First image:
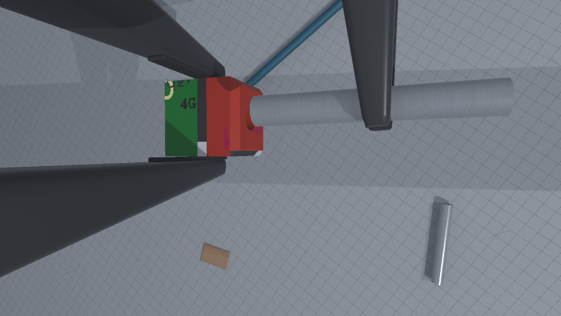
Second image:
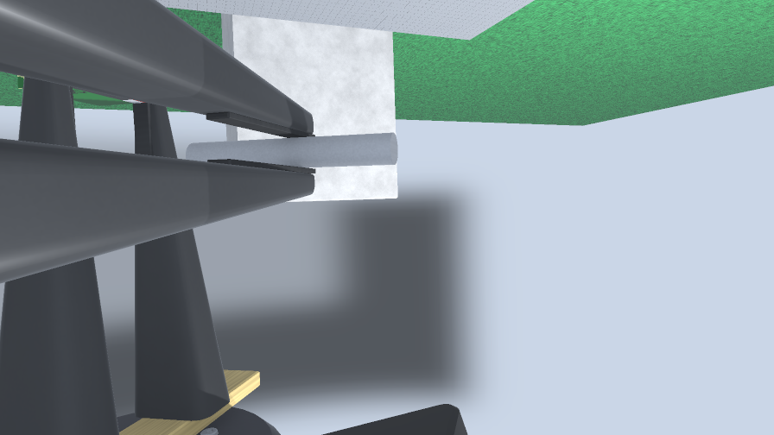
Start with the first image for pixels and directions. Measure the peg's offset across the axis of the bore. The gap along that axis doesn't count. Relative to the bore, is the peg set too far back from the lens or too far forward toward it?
Too far forward toward the lens, 28.2 mm.
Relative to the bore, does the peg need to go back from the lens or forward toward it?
Back from the lens, 28.2 mm.
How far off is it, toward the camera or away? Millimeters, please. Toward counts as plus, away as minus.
+28.2 mm
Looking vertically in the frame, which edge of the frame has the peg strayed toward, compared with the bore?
The top edge
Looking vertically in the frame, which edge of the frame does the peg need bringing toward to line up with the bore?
The bottom edge
